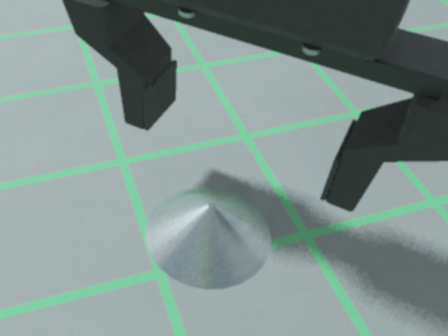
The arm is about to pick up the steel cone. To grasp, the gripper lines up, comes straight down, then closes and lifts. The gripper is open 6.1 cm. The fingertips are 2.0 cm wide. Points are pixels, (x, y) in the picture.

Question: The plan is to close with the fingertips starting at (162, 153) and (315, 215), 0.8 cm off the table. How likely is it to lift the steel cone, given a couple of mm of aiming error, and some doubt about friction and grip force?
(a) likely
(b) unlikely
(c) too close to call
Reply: b
